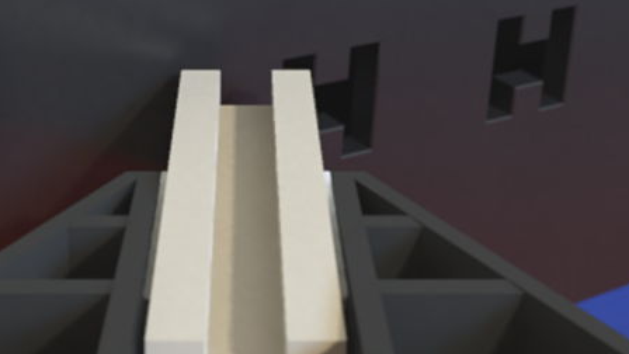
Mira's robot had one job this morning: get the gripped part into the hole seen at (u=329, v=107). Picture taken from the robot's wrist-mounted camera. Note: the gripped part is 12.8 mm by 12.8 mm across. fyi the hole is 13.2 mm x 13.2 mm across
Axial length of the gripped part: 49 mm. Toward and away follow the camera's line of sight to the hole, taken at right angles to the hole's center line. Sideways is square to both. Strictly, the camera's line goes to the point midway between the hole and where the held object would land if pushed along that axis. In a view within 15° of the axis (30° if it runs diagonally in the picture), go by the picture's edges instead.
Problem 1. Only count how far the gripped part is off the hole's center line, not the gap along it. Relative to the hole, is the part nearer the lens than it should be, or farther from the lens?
Nearer

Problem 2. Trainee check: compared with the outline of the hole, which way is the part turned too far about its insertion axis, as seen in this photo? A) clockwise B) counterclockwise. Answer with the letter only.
B

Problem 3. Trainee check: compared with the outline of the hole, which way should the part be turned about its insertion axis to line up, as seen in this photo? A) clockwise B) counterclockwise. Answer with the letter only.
A

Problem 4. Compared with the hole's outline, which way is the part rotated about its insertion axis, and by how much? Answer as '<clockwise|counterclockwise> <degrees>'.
counterclockwise 3

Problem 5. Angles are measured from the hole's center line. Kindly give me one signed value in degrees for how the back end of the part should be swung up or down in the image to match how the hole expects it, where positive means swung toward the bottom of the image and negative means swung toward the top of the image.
-18°

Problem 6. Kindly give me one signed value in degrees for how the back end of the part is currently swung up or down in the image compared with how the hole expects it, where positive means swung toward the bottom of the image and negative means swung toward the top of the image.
+18°

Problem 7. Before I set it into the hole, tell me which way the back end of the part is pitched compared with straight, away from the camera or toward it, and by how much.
Toward the camera by 28°

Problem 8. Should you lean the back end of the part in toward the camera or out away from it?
away

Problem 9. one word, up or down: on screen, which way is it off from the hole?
down
